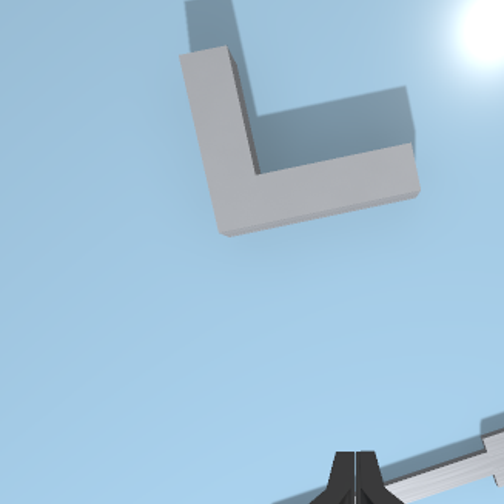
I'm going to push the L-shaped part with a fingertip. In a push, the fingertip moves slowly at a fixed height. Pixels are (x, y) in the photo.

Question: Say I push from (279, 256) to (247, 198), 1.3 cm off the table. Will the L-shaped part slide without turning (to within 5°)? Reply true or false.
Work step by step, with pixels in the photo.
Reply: In the photo, it goes mostly up.
The center of mass is at (280, 165).
The push's line passes left of the center of mass.
Pushing up, left of the center of mass, turns it clockwise.
Answer: false
